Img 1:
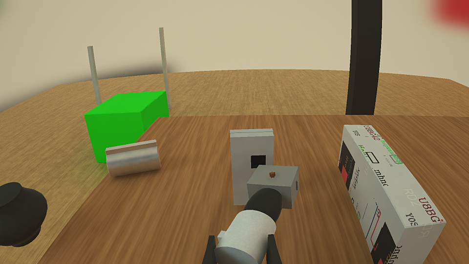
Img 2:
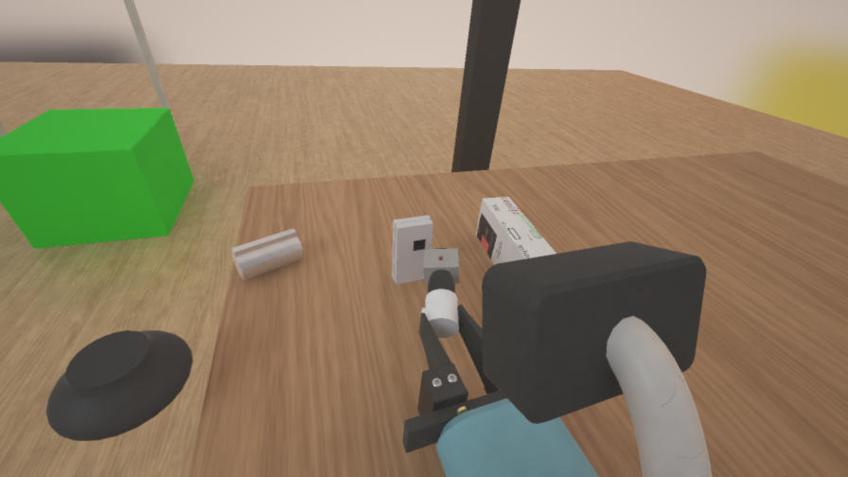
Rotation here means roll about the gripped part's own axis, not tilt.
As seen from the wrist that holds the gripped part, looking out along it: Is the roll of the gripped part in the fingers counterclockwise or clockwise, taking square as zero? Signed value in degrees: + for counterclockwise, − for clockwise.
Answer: +8
